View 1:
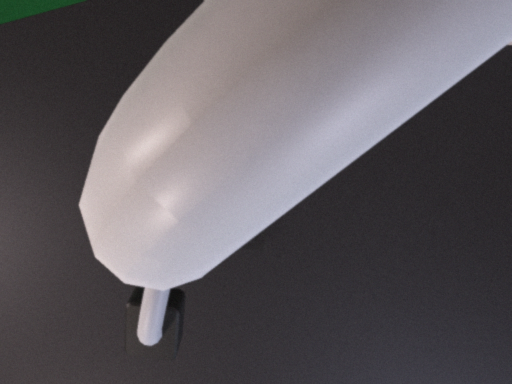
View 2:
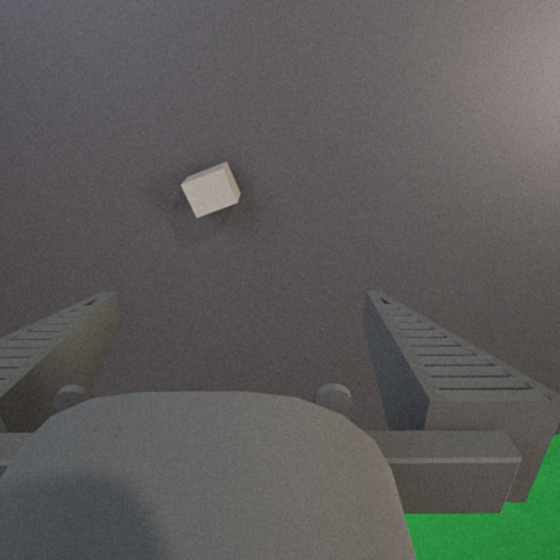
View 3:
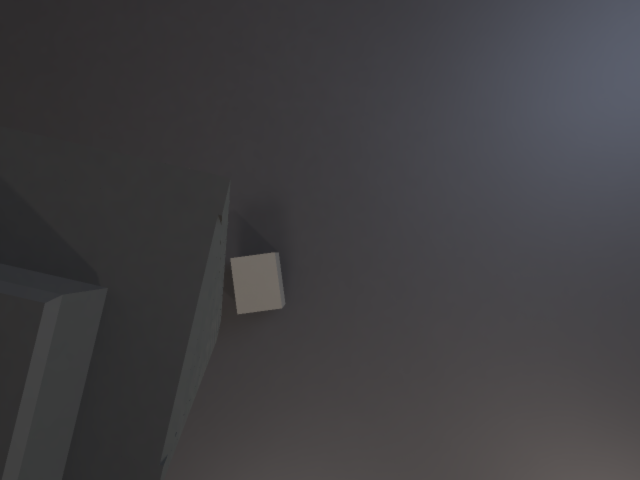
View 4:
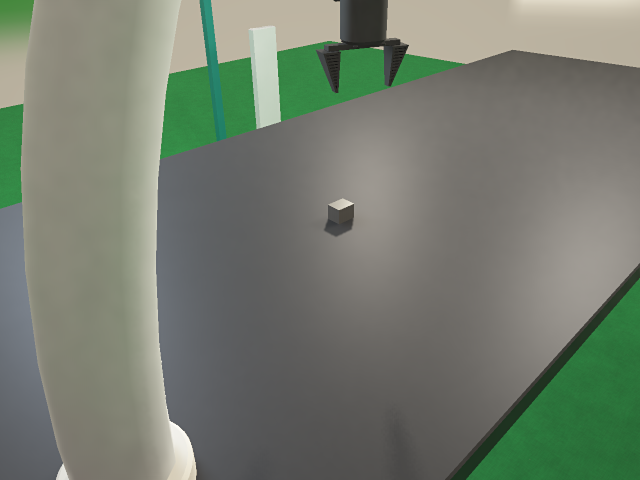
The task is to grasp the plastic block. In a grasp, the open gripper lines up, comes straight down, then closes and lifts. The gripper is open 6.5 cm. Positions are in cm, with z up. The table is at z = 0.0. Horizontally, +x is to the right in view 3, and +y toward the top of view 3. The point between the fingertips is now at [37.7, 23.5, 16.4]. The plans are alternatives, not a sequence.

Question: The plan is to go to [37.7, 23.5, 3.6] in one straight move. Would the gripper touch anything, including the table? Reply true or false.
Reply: false

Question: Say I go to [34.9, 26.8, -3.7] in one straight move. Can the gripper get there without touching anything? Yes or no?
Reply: No

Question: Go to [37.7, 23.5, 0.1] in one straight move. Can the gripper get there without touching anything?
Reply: No.
